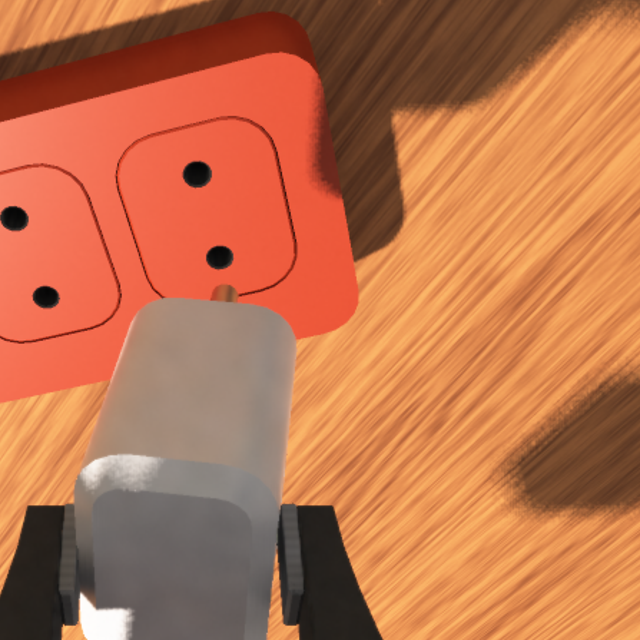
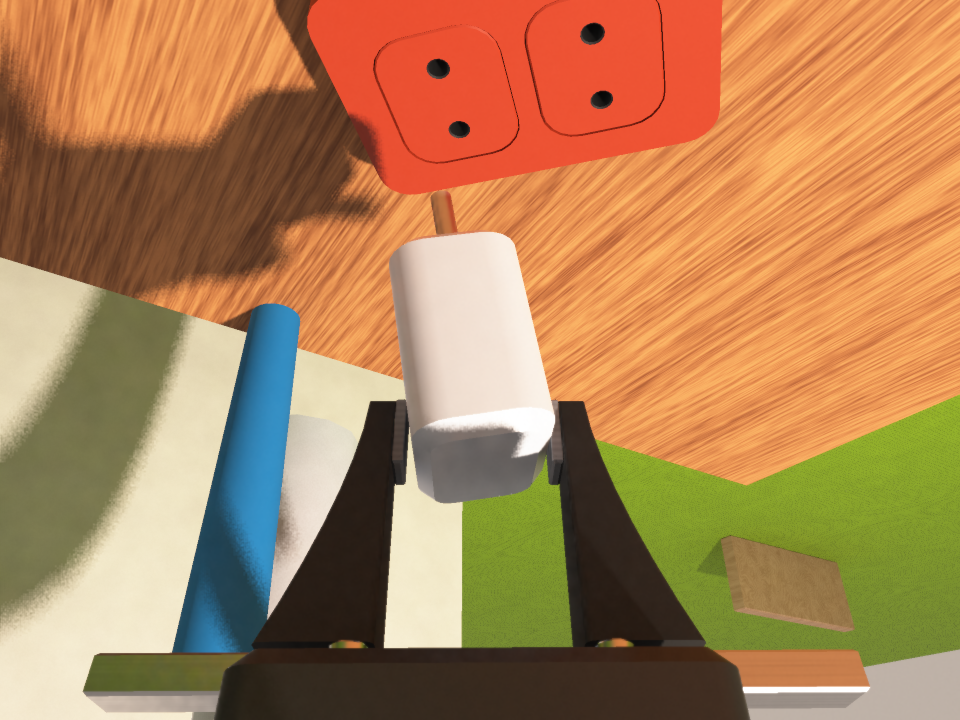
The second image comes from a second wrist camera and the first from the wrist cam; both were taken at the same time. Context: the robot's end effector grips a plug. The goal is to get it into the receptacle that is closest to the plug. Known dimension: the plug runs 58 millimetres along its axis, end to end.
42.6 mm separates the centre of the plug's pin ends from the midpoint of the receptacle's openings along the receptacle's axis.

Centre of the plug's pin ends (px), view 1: [223, 343]
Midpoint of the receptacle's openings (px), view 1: [208, 217]
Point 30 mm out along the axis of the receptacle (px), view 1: [213, 300]
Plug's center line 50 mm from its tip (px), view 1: [179, 545]
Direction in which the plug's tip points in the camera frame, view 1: [0.14, -0.60, 0.78]
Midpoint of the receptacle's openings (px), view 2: [449, 100]
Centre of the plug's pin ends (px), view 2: [441, 225]
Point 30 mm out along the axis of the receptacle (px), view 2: [447, 185]
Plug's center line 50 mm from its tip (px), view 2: [477, 430]
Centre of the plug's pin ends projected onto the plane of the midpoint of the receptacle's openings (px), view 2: [444, 99]
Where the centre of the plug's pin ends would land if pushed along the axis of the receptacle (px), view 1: [214, 218]

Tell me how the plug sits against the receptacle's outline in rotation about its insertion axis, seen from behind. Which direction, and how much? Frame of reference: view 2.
Clockwise, 15 degrees

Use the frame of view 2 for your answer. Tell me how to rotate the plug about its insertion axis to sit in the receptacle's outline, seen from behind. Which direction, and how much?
Counterclockwise, 15 degrees

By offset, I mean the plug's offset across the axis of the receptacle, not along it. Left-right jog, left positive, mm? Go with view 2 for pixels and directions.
-1 mm

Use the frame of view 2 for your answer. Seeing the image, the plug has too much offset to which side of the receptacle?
The left

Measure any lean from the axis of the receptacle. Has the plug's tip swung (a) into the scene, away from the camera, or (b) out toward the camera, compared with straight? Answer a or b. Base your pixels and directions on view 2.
b

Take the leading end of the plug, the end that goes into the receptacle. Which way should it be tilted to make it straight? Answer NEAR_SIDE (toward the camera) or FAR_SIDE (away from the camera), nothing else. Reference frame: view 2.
FAR_SIDE

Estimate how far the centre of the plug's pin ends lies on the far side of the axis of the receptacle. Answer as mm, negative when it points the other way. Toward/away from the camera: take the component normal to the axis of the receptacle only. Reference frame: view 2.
0

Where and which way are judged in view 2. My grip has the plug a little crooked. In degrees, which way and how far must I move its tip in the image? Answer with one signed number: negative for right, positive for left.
-9°

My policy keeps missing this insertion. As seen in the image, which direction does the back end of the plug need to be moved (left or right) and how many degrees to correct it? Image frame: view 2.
Left, 9 degrees
